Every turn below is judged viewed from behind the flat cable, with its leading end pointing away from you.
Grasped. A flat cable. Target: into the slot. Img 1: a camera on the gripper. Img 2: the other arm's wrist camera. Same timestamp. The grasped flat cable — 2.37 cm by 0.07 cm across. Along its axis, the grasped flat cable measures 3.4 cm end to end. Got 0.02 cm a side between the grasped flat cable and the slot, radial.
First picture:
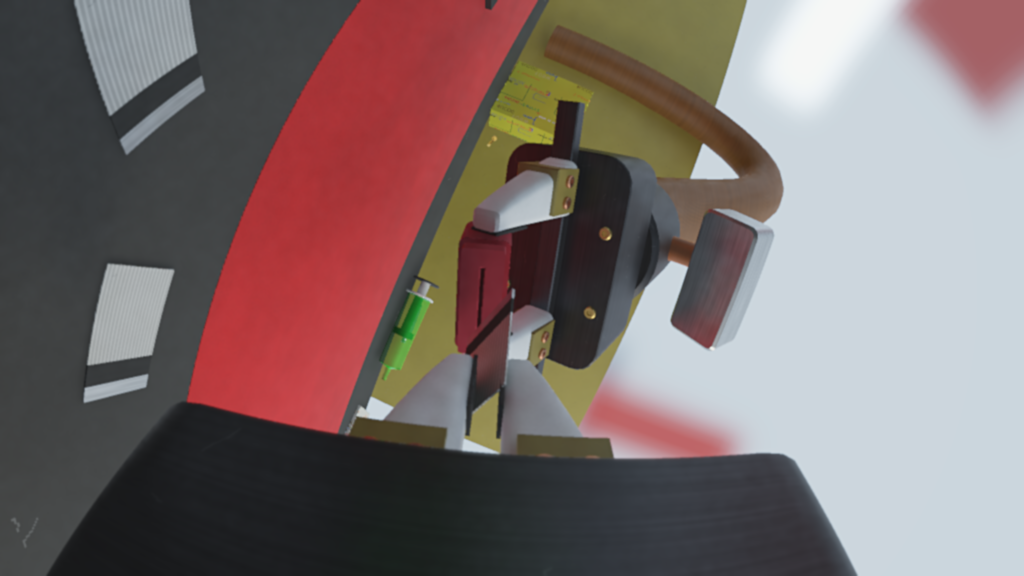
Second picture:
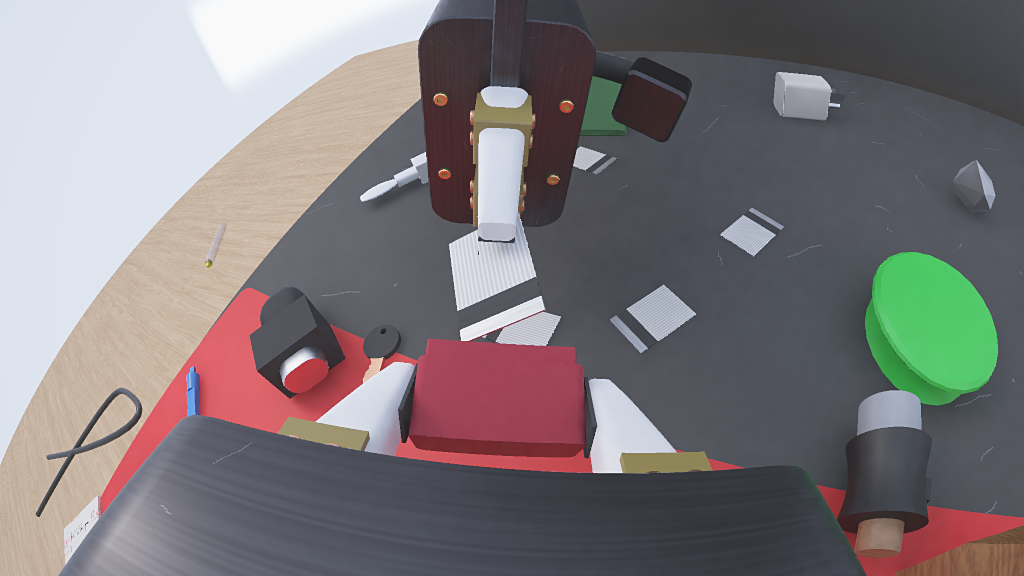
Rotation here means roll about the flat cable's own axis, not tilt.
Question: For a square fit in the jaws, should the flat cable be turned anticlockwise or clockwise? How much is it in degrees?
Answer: 30.1° anticlockwise
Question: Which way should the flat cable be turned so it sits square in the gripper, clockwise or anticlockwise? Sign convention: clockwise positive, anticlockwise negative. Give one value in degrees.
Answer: -30.1
